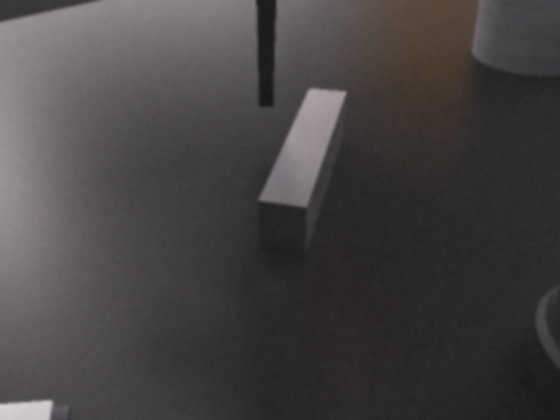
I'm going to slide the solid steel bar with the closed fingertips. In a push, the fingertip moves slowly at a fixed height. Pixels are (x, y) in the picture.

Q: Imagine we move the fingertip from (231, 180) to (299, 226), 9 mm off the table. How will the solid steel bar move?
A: It slides, and turns counterclockwise by about 15° (seen from above).
